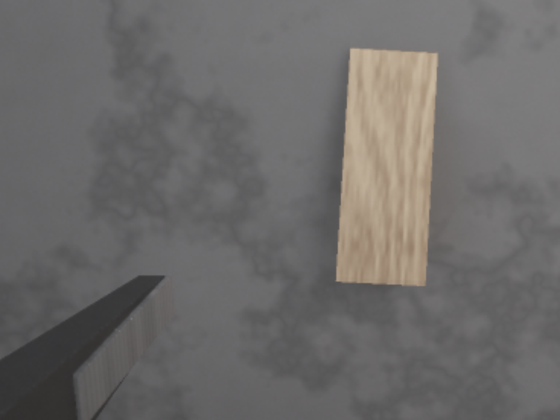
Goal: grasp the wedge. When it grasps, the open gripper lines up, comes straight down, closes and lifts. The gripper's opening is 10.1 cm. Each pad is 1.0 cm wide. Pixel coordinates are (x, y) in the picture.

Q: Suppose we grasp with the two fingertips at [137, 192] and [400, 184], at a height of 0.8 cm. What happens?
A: A finger hits the wedge on the way in.
